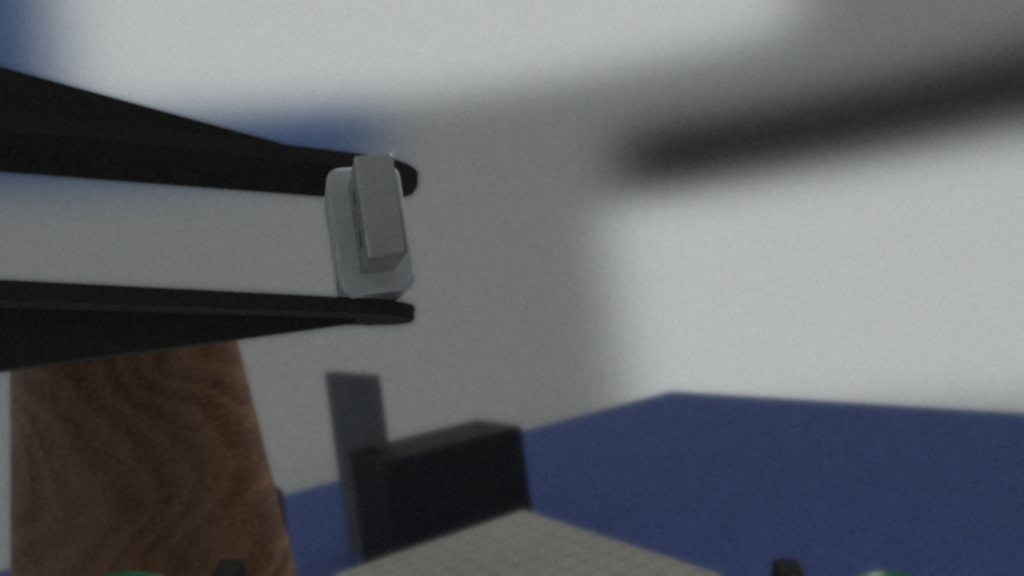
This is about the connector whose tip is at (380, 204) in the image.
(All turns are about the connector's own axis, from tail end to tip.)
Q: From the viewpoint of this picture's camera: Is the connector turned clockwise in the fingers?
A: No
